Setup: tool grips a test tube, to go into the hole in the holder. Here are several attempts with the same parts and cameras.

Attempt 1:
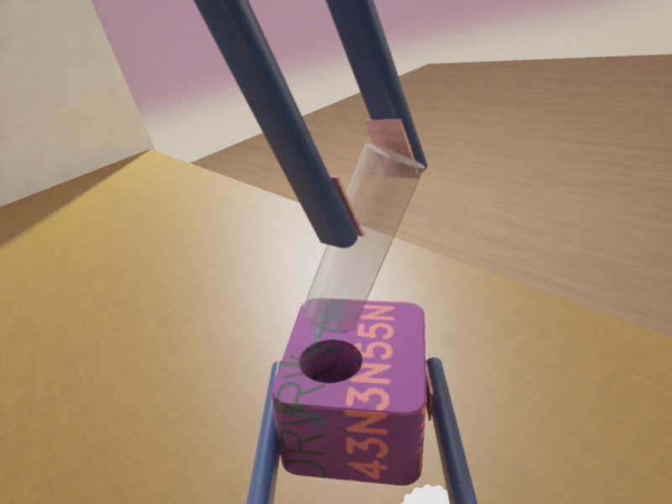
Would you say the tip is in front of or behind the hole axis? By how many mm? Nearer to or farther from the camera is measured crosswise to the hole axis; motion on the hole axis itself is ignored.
behind, 0.1 mm
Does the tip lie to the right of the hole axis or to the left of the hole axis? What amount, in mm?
right, 0.1 mm
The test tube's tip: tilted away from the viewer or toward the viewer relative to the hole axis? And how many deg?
toward, 7°

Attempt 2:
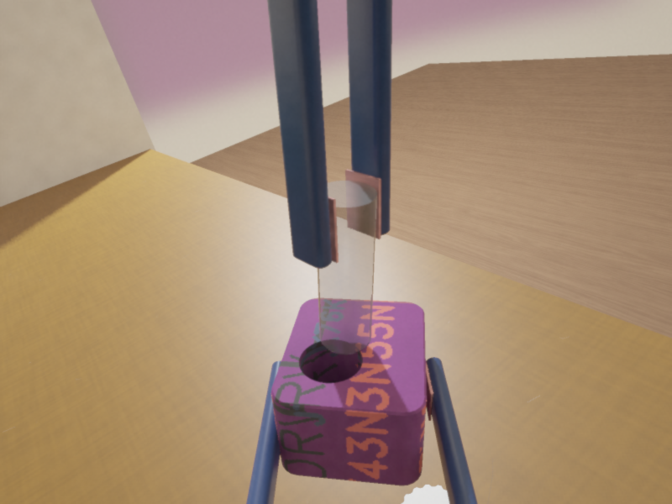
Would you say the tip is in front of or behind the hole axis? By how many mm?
behind, 5.3 mm
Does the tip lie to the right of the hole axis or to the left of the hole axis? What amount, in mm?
right, 4.0 mm
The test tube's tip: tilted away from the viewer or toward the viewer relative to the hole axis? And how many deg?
away, 3°

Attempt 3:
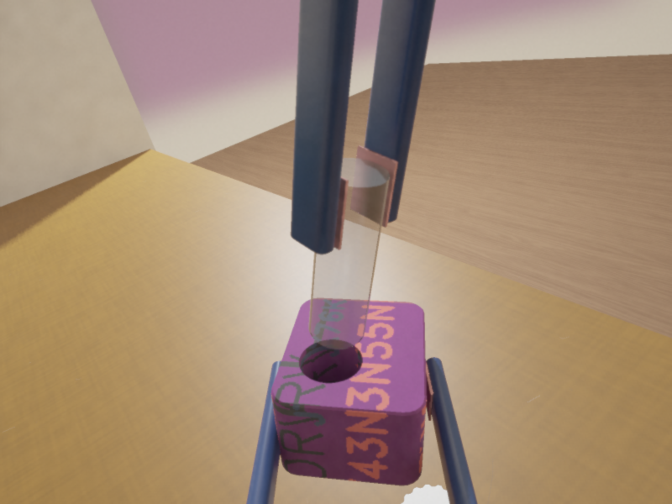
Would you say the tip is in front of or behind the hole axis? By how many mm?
in front, 1.8 mm
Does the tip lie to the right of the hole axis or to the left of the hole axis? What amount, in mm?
right, 1.8 mm
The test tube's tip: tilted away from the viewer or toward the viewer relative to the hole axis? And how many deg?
away, 5°

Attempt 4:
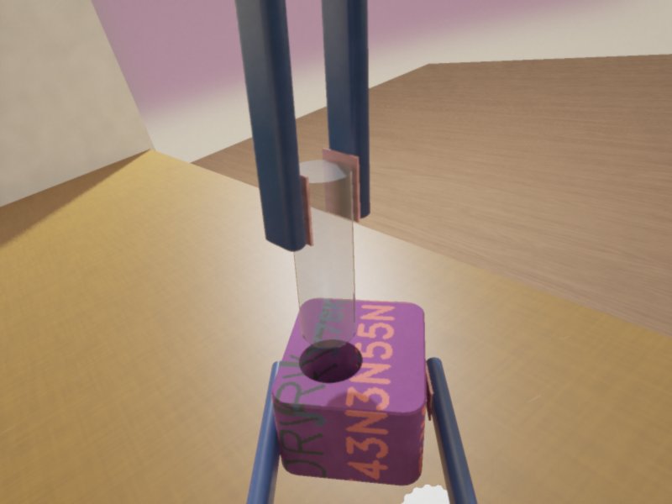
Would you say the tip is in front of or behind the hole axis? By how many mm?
0.0 mm
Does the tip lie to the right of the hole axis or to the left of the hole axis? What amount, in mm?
0.0 mm
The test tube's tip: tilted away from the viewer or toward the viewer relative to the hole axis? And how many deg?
0°

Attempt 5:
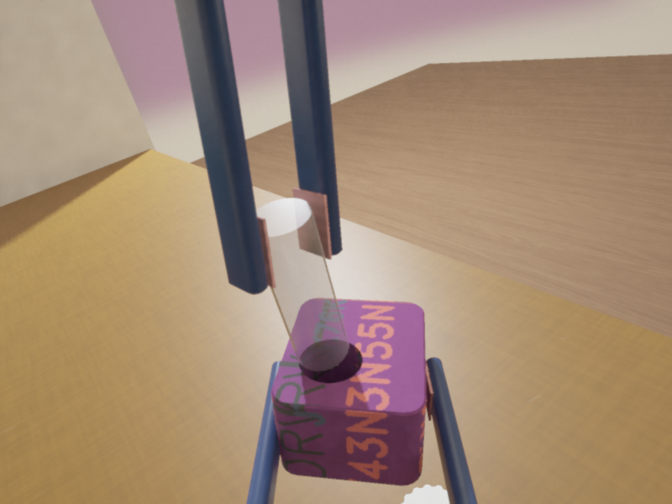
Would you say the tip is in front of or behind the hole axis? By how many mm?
behind, 0.7 mm
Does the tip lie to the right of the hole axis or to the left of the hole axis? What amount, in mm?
left, 1.7 mm
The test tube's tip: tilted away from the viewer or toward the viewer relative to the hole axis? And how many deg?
away, 8°

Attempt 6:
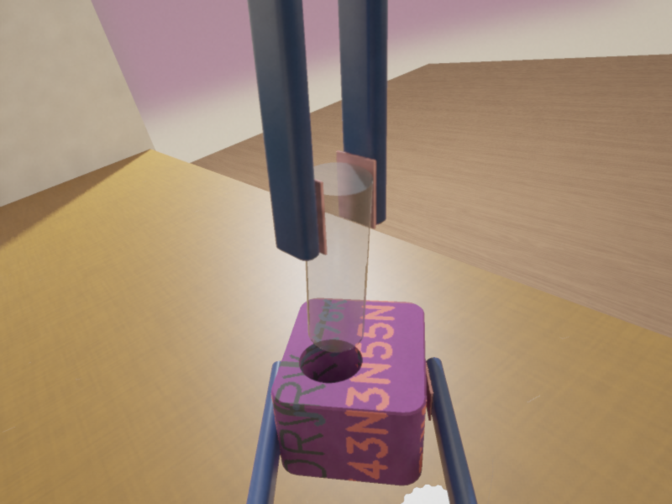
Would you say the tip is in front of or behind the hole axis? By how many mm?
in front, 2.0 mm
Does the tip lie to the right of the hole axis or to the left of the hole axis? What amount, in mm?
right, 1.7 mm
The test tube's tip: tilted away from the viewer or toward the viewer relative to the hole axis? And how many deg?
away, 7°

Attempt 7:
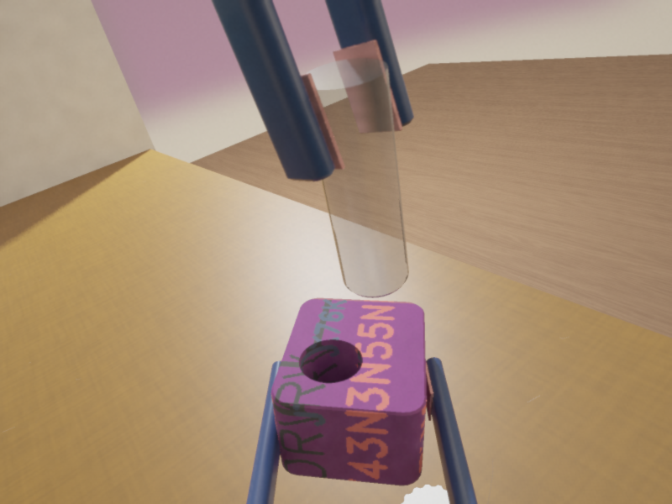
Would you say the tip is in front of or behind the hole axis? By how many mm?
in front, 10.1 mm
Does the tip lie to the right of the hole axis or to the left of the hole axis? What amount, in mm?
right, 10.6 mm
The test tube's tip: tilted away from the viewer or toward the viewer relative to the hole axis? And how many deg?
away, 8°

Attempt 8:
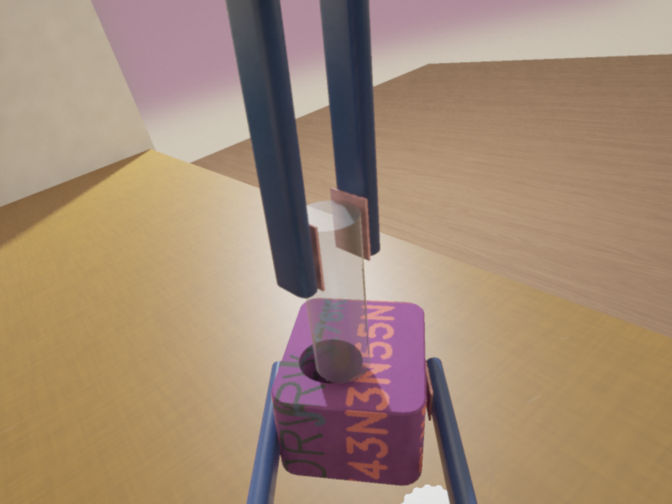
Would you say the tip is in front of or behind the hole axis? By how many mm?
in front, 3.3 mm
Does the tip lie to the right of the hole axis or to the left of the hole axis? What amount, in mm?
right, 3.0 mm
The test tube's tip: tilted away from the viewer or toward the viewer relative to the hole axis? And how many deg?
away, 2°
